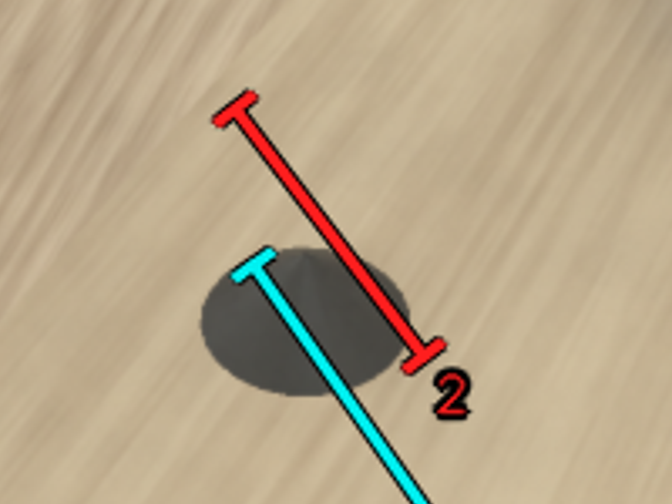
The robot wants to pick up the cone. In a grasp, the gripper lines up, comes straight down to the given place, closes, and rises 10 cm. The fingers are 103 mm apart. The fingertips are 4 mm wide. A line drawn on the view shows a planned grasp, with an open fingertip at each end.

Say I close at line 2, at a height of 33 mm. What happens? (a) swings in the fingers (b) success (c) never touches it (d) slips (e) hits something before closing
c
